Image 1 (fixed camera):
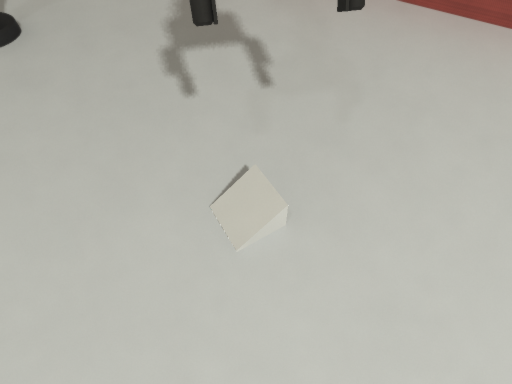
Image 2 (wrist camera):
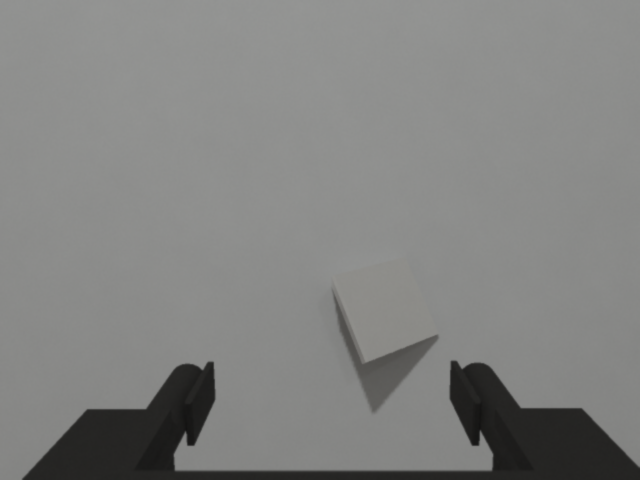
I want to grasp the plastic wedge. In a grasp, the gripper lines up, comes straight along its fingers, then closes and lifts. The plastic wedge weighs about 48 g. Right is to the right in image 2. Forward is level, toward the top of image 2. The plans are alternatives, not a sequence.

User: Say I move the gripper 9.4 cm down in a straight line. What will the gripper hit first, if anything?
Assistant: Nothing

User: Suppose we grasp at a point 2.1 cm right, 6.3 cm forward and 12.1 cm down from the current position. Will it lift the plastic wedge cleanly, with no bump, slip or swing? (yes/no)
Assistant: no

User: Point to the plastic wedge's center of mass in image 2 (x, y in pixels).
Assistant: (374, 311)

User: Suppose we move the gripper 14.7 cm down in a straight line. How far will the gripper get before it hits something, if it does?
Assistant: All the way
